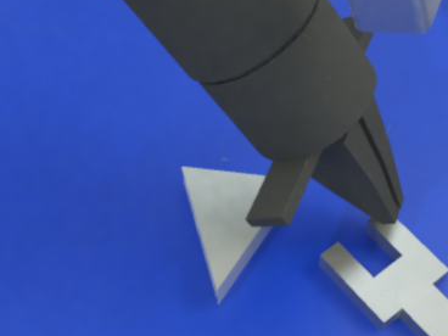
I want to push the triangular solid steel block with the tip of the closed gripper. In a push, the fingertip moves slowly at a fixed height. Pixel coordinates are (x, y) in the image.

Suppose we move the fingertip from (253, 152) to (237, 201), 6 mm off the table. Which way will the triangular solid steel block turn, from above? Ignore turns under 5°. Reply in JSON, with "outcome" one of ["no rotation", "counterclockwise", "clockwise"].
{"outcome": "no rotation"}
